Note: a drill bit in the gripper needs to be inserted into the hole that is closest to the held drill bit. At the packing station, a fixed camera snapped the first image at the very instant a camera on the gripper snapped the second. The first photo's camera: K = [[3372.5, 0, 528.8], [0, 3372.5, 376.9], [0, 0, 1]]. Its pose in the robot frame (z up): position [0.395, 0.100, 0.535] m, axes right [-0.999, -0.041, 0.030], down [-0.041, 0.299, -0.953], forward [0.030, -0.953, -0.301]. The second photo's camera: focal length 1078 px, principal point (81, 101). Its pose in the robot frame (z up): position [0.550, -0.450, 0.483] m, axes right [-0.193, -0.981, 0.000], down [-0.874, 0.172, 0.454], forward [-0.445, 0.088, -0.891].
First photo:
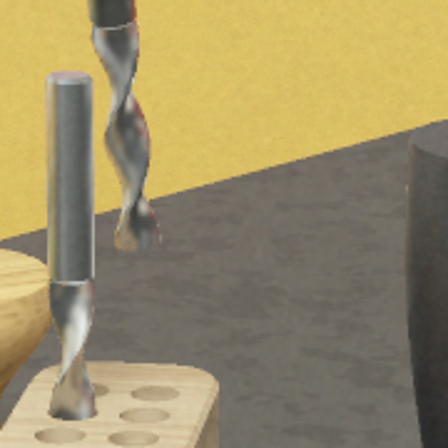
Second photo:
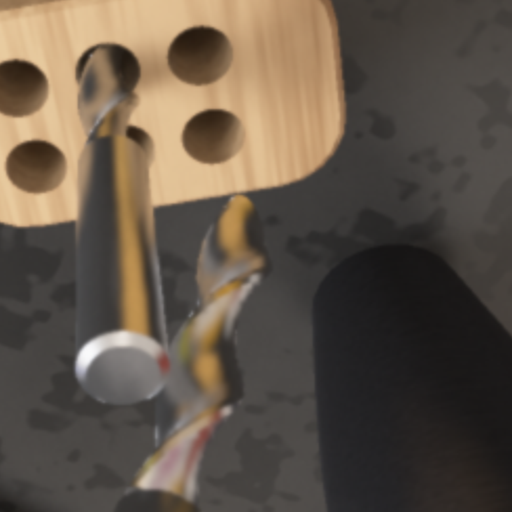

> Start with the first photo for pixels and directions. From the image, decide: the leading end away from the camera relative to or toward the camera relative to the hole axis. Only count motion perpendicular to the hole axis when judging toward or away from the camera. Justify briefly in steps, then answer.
The first photo: leading end at (138, 244), hole at (155, 393)
The second photo: leading end at (246, 224), hole at (213, 136)
Let g be the gap along the axis, d the offset away from the first photo's camera, and s the offset to the right in the first photo
s ≈ -2.9 mm
In the first photo it looks 25.6 mm out along the axis: 0.95 g + 0.31 d = 25.6
In the second photo it looks 1.5 mm across the axis (right is positive): 1.0 d + 0.1 s = 1.5
Solving: g = 26.4 mm, d = 1.8 mm
Answer: away

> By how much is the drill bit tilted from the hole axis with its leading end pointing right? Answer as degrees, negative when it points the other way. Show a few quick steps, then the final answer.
Leading end at (138, 244)
30 mm back along its center line: (121, 90)
If it were straight, that would be at (137, 72)
The difference has a component of 16.0 px left
At about 6.01 px/mm, that's 16.0 / 6.01 = 2.7 mm
Its rear end leans asin(2.7 / 30) = 5° that way, so its leading end points right
Answer: +5

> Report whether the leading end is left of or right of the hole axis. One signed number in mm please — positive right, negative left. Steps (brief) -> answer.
Leading end at (138, 244), hole at (155, 393)
Gap along the axis ≈ 26.3 mm
Pushed straight in, it lands at (138, 390)
Its miss has a component of 16.5 px left
Scale that way ≈ 5.8 px/mm
Offset = 16.5 / 5.8 = 2.8 mm
Answer: -2.8

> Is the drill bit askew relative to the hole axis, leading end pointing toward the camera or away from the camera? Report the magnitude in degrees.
away, 15°

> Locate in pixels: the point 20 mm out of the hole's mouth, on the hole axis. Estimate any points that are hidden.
(154, 282)

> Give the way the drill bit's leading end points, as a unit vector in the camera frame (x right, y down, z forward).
[0.03, 0.83, 0.55]

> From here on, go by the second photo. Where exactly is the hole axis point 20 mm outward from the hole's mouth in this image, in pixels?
(231, 218)

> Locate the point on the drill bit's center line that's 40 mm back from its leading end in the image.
(172, 490)

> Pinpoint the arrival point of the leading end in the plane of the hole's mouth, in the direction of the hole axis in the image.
(219, 115)
